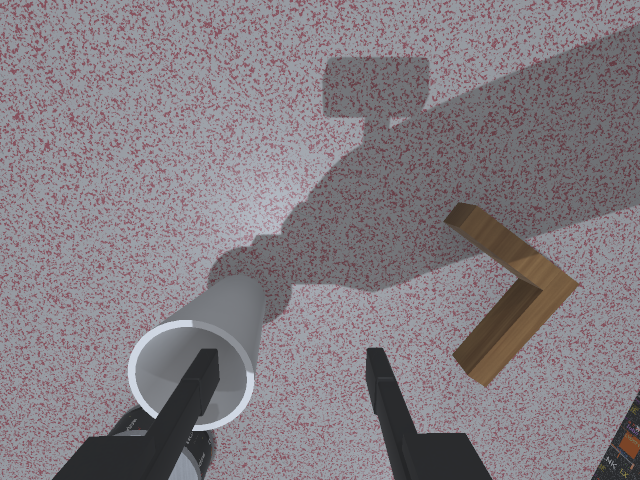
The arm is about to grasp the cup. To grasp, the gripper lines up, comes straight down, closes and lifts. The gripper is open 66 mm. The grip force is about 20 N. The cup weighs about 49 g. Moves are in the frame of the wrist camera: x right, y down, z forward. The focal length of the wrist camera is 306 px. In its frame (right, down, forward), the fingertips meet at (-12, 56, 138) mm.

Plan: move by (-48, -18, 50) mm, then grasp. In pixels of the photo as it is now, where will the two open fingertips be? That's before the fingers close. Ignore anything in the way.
(168, 301) and (276, 301)

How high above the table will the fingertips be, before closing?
47 mm

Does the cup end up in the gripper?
Yes

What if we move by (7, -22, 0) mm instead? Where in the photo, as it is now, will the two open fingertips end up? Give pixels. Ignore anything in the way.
(234, 315) and (380, 315)

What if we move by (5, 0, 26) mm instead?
(244, 344) and (367, 344)

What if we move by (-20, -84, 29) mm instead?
(200, 188) and (322, 189)

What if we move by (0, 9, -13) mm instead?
(208, 400) and (370, 399)

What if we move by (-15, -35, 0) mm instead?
(185, 287) and (332, 287)

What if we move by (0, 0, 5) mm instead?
(222, 360) and (363, 359)

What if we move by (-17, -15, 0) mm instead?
(180, 331) and (327, 330)
